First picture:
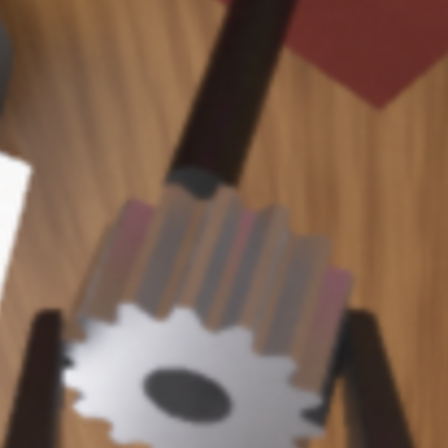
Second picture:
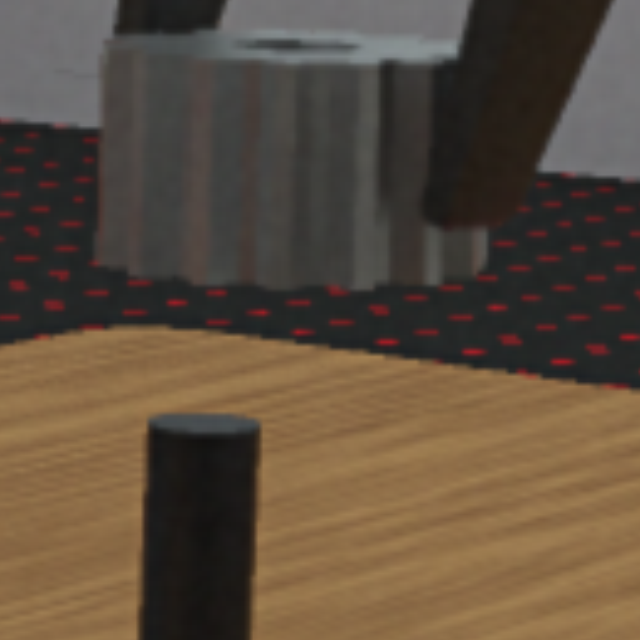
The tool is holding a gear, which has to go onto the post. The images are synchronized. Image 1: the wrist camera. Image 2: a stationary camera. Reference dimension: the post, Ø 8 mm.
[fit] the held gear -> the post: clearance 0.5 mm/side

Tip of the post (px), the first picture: (197, 194)
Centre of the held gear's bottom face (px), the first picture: (226, 278)
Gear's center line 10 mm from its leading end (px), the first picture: (201, 354)
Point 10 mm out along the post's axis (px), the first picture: (174, 262)
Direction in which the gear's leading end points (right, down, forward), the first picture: [0.28, -0.79, 0.54]
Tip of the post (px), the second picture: (204, 422)
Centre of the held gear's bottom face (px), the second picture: (290, 263)
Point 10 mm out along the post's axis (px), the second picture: (210, 281)
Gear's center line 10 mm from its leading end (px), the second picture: (295, 119)
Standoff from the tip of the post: 12 mm
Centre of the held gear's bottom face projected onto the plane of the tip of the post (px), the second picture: (283, 432)
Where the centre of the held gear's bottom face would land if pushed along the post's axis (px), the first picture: (252, 195)
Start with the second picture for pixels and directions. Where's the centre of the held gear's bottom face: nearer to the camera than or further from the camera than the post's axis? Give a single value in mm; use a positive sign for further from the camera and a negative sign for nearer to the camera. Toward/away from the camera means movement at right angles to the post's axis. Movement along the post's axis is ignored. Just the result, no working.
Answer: -3
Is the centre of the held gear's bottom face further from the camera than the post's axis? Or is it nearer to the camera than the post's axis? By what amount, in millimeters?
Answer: 3 mm nearer
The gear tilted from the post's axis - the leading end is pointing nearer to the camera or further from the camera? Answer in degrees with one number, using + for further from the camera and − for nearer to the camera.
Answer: -0.6
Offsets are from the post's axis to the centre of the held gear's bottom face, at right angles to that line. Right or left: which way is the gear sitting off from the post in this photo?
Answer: right
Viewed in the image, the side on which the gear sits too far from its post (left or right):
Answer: Right
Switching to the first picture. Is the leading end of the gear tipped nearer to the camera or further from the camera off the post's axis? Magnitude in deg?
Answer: 0.3° nearer
